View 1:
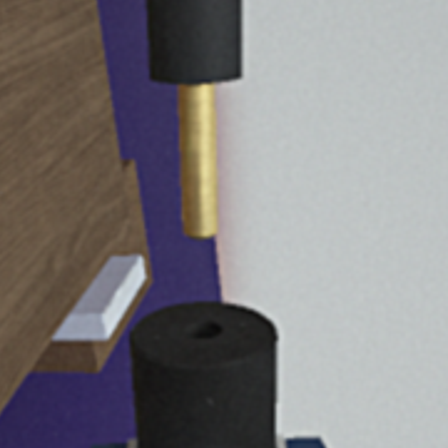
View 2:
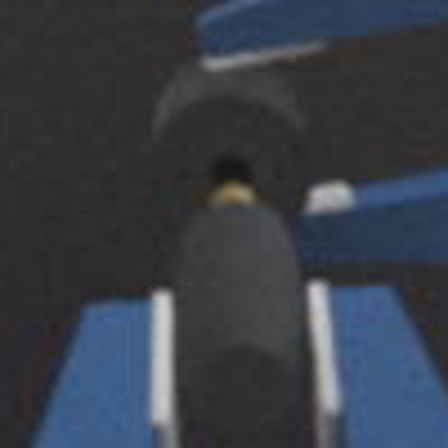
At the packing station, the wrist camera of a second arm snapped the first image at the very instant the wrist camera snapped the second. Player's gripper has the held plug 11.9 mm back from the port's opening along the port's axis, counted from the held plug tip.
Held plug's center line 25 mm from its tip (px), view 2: (237, 278)
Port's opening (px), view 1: (203, 330)
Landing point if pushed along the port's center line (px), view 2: (231, 175)
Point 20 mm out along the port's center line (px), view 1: (198, 165)
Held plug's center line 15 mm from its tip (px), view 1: (197, 104)
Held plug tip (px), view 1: (200, 235)
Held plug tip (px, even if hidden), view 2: (233, 203)
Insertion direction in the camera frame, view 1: [0.03, 0.88, 0.48]
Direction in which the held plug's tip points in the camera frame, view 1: [0.03, 0.88, 0.48]
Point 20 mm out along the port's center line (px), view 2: (234, 225)
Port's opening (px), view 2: (231, 175)
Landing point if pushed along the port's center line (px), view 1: (203, 330)

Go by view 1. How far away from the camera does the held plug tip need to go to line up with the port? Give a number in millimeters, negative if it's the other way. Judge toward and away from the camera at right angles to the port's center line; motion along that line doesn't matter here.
0.0
